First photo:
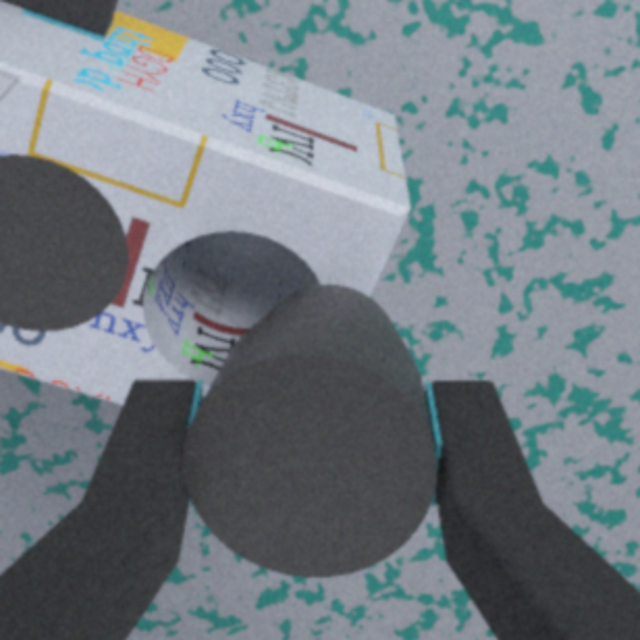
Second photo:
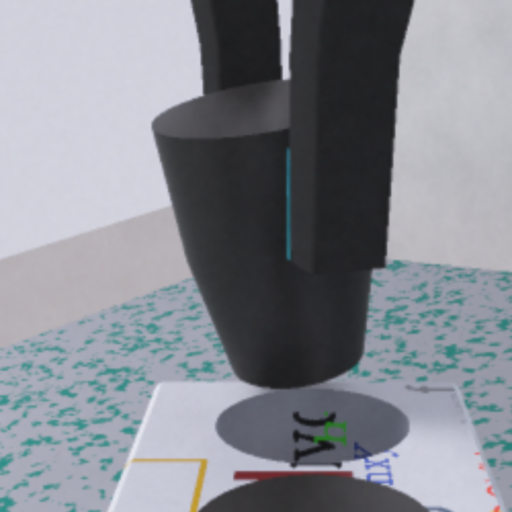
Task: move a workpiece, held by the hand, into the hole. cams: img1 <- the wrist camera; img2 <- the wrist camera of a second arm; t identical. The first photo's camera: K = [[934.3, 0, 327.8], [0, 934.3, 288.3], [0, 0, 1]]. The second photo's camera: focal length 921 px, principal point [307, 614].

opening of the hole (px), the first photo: [235, 314]
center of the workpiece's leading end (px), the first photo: [329, 349]
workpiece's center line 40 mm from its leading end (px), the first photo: [309, 468]
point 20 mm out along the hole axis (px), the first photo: [224, 379]
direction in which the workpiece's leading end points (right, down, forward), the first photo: [0.07, -0.33, 0.94]
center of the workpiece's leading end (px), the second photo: [297, 357]
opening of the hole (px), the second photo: [312, 423]
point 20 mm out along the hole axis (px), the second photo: [313, 301]
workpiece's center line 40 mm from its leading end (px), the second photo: [261, 110]
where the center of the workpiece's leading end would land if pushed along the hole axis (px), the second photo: [298, 387]
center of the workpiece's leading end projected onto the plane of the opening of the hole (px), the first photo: [329, 331]
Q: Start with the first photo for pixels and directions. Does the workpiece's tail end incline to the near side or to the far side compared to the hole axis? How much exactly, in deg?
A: near side, 9°
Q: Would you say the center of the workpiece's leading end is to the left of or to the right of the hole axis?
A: right
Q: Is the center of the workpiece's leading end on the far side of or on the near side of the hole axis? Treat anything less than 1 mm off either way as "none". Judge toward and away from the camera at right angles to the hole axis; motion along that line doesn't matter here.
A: far side
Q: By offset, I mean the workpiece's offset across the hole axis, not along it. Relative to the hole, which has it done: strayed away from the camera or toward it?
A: away
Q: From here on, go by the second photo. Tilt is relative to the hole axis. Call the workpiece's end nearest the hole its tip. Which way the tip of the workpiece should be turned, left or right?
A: It should be turned to the left.
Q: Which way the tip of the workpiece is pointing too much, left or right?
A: It points too much to the right.
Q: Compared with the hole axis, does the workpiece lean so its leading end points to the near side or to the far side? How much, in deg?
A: far side, 7°
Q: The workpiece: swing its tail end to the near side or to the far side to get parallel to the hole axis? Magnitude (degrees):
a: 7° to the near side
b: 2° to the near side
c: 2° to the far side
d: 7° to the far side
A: d
